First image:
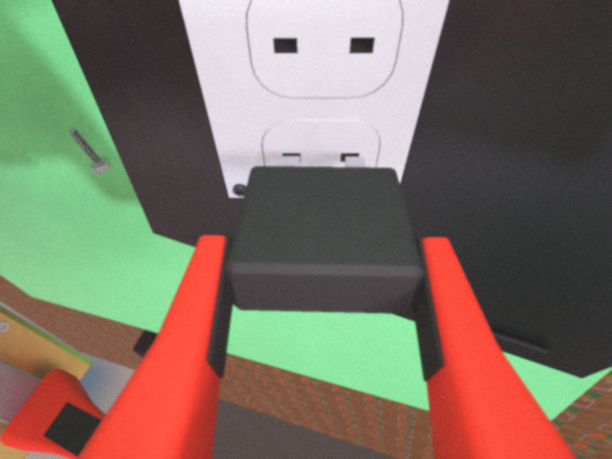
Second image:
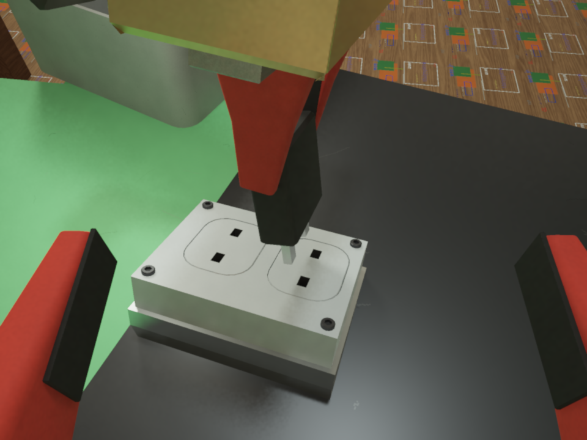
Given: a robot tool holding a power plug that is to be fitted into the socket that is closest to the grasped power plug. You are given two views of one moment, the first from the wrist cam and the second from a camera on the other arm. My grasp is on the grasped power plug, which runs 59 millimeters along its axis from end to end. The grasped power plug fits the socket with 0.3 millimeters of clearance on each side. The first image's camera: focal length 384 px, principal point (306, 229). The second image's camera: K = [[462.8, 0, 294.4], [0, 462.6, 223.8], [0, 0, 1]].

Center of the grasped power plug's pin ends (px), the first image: (322, 160)
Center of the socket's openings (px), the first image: (320, 157)
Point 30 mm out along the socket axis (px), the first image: (321, 219)
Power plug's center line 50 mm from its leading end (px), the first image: (322, 266)
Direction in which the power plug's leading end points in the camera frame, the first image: [0.03, -0.66, 0.75]
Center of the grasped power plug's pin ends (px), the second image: (297, 246)
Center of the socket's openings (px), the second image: (309, 267)
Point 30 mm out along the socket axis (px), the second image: (317, 215)
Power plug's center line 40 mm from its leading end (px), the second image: (287, 170)
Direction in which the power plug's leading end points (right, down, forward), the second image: [0.11, 0.84, 0.54]
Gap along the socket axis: 9.8 mm
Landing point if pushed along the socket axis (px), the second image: (295, 262)
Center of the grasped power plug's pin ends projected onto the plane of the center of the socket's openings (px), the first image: (322, 142)

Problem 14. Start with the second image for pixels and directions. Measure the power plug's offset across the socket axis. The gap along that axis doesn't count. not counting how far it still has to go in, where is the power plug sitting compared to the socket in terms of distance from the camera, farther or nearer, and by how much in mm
farther, 2.0 mm

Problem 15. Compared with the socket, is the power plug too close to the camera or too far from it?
Too far

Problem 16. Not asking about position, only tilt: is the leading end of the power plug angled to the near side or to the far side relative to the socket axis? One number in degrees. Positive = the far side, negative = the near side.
-1

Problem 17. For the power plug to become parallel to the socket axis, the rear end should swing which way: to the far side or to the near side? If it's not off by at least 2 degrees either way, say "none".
none

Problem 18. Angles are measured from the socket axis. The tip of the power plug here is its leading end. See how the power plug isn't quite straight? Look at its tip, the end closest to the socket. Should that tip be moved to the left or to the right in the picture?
Left

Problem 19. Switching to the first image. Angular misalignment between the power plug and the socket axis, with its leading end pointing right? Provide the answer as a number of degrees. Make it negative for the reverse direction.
1
